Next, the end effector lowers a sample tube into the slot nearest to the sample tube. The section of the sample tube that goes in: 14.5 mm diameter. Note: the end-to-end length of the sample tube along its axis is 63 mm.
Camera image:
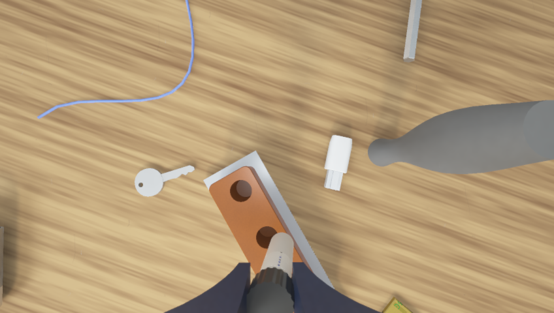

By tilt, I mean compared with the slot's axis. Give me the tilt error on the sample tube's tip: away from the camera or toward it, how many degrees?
Toward the camera, 3°
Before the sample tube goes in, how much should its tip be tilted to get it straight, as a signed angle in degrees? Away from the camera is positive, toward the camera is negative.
+3°
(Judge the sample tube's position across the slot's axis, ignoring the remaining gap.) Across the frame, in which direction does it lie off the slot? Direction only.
right
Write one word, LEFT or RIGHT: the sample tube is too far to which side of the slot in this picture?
RIGHT
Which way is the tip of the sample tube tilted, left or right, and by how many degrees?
Right, 6 degrees
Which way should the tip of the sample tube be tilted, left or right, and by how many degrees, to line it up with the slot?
Left, 6 degrees
